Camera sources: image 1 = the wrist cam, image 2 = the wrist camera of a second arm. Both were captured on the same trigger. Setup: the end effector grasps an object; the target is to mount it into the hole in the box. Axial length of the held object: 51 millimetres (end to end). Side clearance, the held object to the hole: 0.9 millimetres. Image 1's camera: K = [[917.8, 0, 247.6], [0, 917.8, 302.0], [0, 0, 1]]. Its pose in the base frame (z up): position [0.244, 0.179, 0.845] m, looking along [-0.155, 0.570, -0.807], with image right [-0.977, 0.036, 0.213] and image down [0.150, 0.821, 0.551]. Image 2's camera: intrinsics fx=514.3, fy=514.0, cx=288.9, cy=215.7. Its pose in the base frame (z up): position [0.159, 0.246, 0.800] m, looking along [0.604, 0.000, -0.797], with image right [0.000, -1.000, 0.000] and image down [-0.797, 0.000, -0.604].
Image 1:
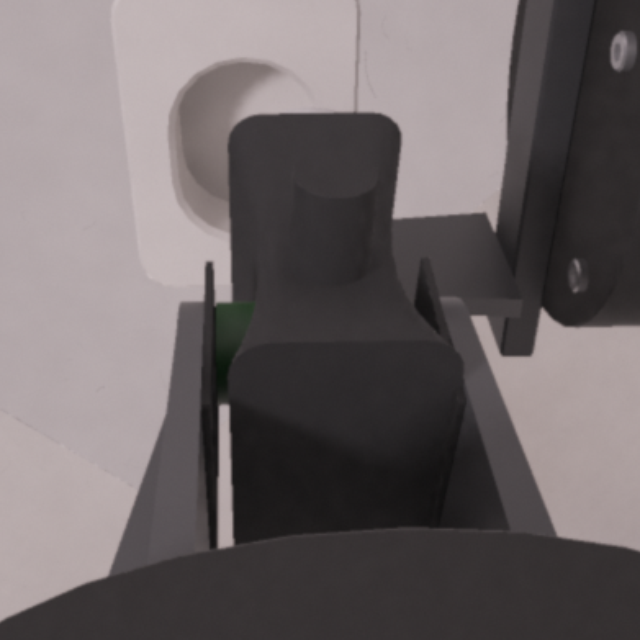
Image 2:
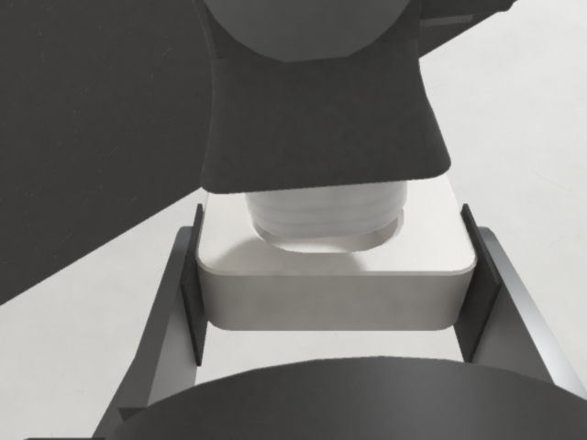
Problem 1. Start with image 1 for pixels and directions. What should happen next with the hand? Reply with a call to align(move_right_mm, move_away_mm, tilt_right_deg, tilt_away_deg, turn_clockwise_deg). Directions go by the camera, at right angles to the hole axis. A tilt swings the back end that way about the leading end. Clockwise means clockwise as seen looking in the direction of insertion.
align(-8.3, -0.8, 0, -7, -2)

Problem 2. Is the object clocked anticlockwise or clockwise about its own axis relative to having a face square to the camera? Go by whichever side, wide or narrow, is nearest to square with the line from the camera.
clockwise
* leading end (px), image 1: x=305, y=186
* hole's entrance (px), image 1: x=246, y=156
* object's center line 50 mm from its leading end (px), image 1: x=336, y=467
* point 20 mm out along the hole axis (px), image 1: x=246, y=223
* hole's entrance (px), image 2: x=324, y=210
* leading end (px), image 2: x=326, y=200
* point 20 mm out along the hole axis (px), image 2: x=329, y=119
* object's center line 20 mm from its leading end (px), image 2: x=316, y=93
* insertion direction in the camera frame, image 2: [0.00, 0.76, 0.65]
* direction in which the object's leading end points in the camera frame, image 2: [0.12, 0.75, 0.66]
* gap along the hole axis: 9.3 mm
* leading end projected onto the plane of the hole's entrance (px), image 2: x=324, y=239
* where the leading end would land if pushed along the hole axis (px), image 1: x=301, y=157
